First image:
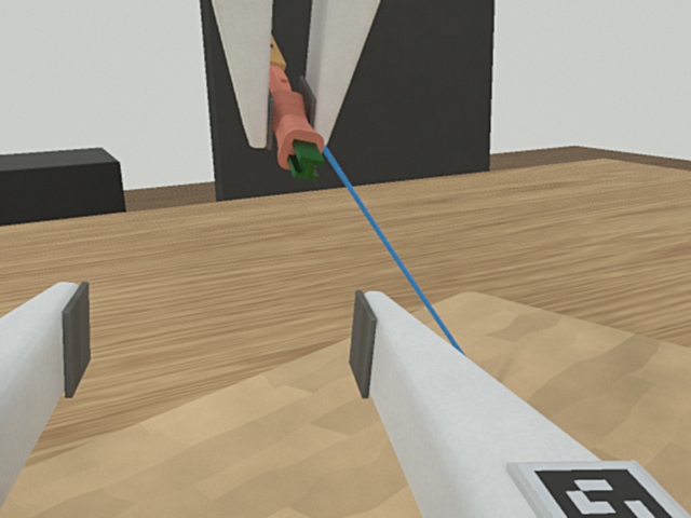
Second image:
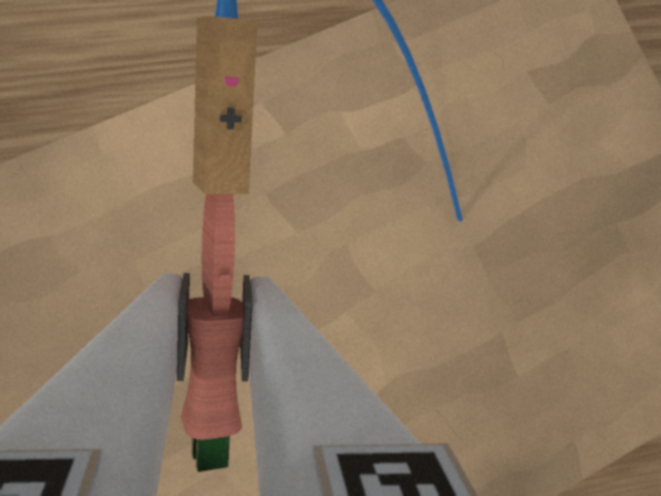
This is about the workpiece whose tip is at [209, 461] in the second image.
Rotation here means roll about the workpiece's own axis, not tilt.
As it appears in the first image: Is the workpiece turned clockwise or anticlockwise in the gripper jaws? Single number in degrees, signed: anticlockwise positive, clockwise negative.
-13.6

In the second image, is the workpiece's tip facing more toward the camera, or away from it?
Away

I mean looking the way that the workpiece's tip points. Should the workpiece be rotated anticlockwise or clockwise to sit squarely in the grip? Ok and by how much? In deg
Clockwise, 13.6 degrees
